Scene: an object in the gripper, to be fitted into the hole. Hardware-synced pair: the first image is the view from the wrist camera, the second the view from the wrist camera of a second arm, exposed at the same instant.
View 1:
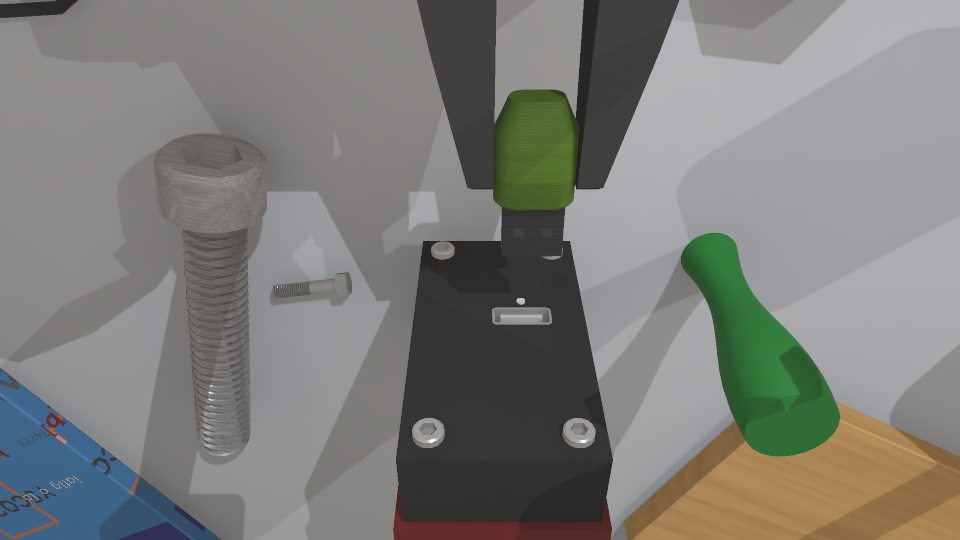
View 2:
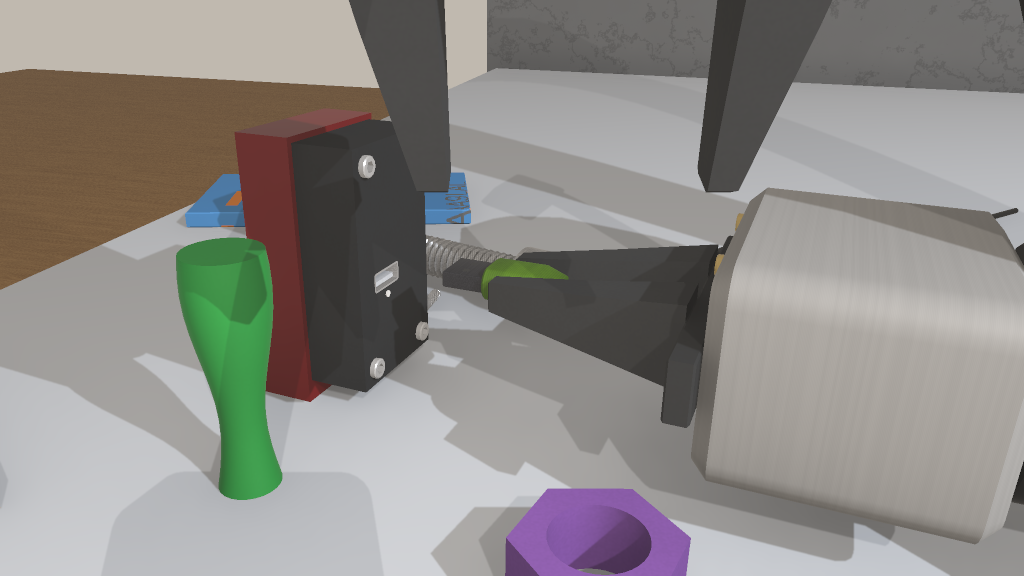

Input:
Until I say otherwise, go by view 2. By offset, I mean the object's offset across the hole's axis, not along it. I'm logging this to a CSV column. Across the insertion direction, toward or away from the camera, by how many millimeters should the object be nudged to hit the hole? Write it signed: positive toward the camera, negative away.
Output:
-2.9
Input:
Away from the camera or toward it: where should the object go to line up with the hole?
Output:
Away from it
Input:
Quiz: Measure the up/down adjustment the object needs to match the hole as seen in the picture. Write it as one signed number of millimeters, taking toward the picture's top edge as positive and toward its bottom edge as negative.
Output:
-4.5 mm
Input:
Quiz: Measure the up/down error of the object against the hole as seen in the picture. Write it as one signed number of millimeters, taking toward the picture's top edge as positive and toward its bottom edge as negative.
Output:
+4.5 mm
